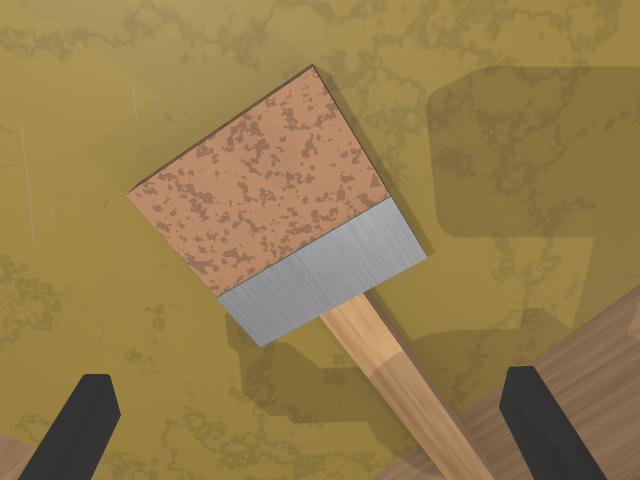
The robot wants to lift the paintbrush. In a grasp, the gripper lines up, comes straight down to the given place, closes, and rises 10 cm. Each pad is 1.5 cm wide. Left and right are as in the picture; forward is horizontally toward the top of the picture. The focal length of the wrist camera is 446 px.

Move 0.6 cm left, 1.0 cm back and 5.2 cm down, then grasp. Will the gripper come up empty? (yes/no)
no
